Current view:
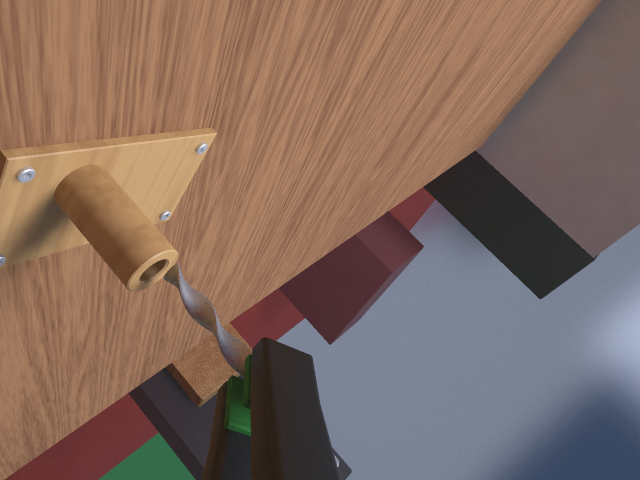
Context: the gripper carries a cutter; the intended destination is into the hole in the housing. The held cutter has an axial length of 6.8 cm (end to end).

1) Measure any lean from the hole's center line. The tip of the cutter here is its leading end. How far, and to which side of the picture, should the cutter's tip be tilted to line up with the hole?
2° to the left

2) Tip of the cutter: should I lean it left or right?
Left.

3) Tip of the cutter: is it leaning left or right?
Right.

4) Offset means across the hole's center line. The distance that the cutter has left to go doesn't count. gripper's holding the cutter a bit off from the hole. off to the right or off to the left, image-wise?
to the right

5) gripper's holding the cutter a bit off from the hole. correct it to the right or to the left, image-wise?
to the left
